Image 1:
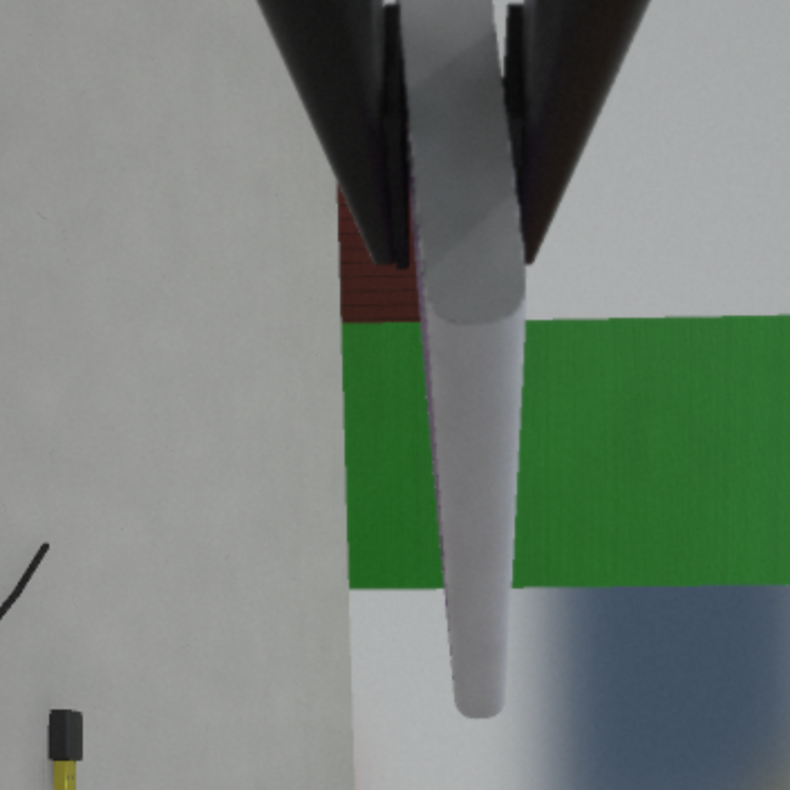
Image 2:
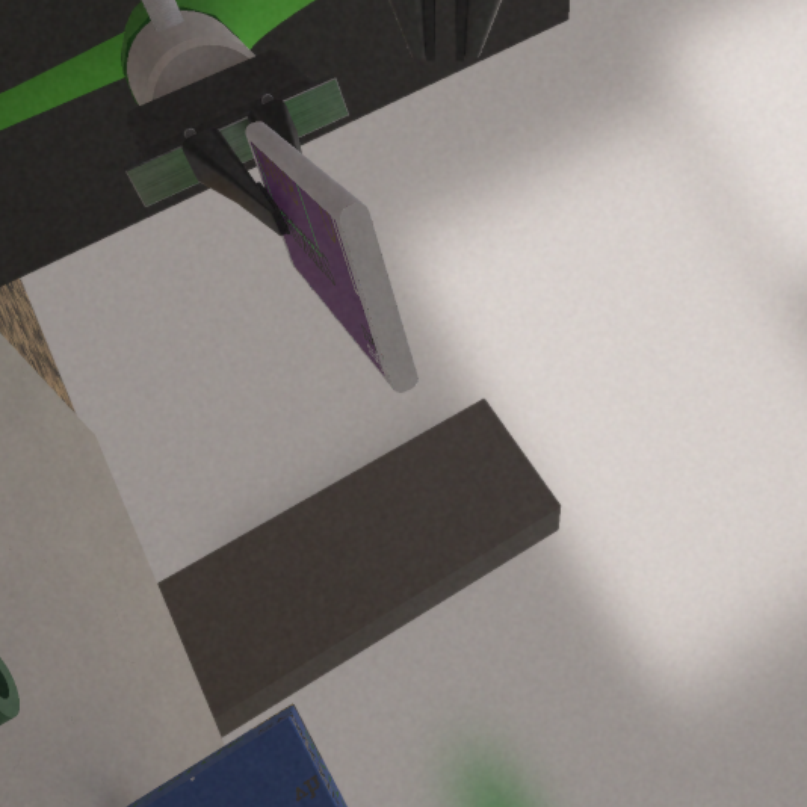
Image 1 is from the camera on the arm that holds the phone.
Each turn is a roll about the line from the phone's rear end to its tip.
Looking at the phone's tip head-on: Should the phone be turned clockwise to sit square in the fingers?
no

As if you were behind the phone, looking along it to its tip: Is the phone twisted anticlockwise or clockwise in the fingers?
anticlockwise

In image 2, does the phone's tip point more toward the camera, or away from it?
toward
